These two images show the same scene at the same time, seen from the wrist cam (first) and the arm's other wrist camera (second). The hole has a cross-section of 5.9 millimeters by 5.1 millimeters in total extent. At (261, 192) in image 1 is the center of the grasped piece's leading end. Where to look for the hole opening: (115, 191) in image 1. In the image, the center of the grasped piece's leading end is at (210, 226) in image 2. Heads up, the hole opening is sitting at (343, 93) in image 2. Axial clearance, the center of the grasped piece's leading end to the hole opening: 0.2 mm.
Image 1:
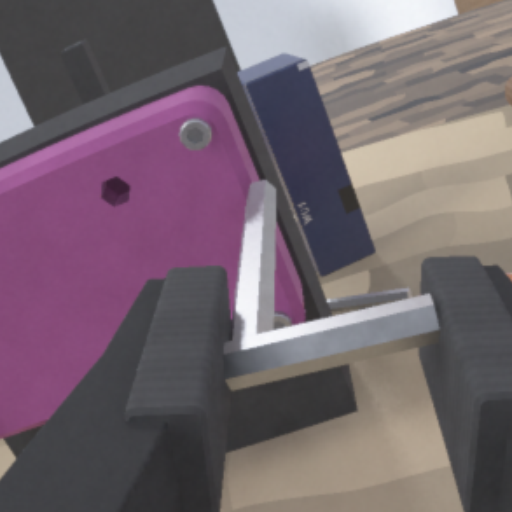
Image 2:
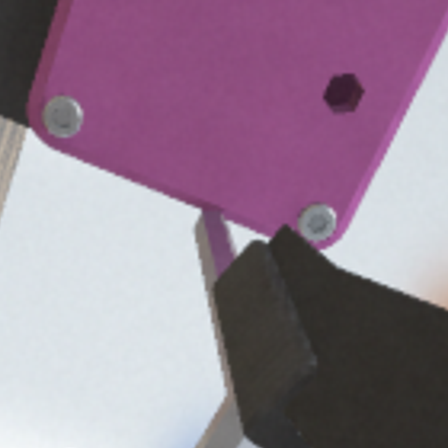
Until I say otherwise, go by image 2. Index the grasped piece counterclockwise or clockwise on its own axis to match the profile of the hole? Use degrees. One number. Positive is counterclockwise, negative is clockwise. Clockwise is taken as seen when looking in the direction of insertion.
+5
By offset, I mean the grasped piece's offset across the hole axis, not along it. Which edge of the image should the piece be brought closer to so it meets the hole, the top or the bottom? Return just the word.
top
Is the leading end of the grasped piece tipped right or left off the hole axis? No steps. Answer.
Left
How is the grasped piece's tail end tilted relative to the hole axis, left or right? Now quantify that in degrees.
2° right
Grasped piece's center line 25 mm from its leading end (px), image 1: (257, 245)
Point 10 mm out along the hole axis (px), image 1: (105, 211)
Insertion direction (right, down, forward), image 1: [-0.05, -0.50, 0.86]
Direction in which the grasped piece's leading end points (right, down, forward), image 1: [-0.02, -0.48, 0.87]
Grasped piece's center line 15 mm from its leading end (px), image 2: (218, 256)
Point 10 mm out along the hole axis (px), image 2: (356, 105)
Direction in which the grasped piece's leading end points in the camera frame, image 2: [-0.02, -0.48, 0.87]
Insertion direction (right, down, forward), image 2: [0.01, -0.49, 0.87]
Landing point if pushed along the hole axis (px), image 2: (210, 225)
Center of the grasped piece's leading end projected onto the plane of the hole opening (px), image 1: (261, 192)
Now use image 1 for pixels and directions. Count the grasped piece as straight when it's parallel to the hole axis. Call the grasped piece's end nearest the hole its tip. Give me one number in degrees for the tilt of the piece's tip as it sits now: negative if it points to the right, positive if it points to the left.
-2°
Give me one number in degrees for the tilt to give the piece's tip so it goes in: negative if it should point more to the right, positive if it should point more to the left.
+2°
